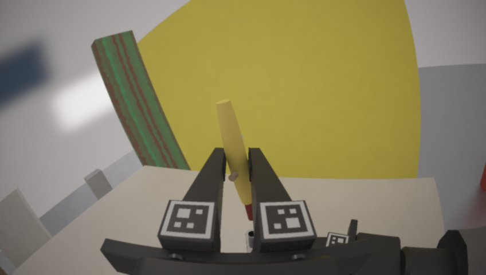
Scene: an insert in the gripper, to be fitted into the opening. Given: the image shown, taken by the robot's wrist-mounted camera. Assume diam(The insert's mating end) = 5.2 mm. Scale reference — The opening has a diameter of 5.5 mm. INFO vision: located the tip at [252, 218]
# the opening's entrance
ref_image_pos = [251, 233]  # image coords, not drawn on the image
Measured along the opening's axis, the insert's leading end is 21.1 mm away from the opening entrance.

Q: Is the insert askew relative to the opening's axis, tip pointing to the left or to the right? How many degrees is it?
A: right, 8°
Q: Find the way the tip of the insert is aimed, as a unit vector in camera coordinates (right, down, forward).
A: [0.21, 0.91, 0.35]
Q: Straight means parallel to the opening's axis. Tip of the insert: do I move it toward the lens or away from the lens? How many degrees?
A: Away from the lens, 4°
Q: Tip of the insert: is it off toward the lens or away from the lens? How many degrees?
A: Toward the lens, 4°
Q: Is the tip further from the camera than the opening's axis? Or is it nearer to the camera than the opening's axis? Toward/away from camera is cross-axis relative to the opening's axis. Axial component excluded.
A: nearer
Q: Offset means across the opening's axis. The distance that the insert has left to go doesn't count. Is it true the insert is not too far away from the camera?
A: Yes
